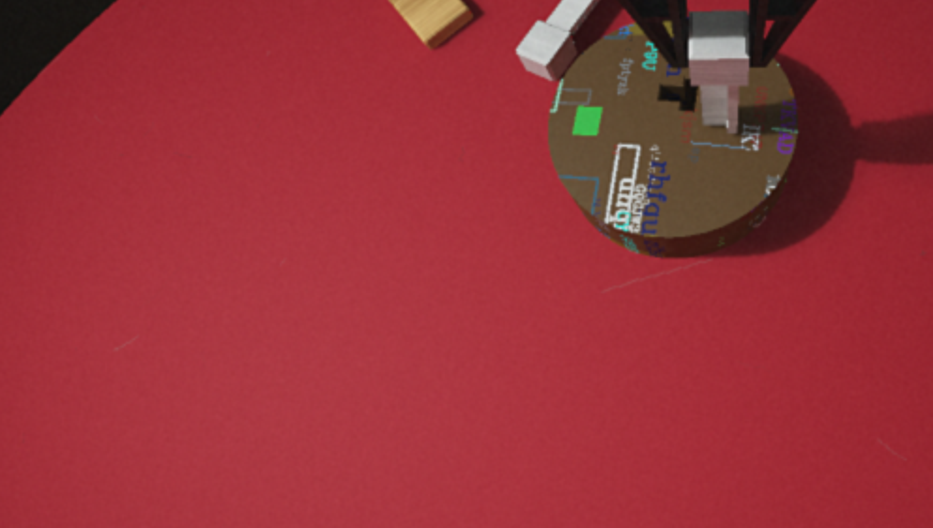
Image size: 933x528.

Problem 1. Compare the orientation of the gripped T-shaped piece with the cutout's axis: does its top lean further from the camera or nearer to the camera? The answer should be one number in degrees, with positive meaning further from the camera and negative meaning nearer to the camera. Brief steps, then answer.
Tip at (719, 119)
50 mm back along its center line: (718, 34)
If it were straight, that would be at (718, 34)
The difference has a component of 0.0 px further from the camera
At about 3.29 px/mm, that's 0.0 / 3.29 = 0.0 mm
Its top leans asin(0.0 / 50) = 0° that way
Final answer: 0
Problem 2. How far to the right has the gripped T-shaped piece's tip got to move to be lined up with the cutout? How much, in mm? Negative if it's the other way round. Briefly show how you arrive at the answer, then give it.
Tip at (719, 119), cutout at (678, 93)
Gap along the axis ≈ 2.5 mm
Pushed straight in, it lands at (719, 122)
Its miss has a component of 38.9 px to the right
Scale that way ≈ 3.15 px/mm
Offset = 38.9 / 3.15 = 12.3 mm
Final answer: -12.3
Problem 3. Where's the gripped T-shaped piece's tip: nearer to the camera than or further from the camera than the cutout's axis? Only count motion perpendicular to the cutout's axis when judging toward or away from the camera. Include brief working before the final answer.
Tip at (719, 119), cutout at (678, 93)
Gap along the axis ≈ 2.5 mm
Pushed straight in, it lands at (719, 122)
Its miss has a component of 32.5 px nearer to the camera
Scale that way ≈ 2.73 px/mm
Offset = 32.5 / 2.73 = 11.9 mm
Final answer: nearer
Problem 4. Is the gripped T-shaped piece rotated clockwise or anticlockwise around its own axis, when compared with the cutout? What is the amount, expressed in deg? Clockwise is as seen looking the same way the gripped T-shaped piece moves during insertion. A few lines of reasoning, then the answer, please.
Across its tip, its midline runs from (703, 119) to (736, 119)
Matched to the cutout, that would run from (703, 117) to (736, 120)
So it's rolled about 7° anticlockwise
Final answer: anticlockwise, 7°
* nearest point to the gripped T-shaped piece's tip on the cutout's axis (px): (678, 89)
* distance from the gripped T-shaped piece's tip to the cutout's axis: 17.2 mm
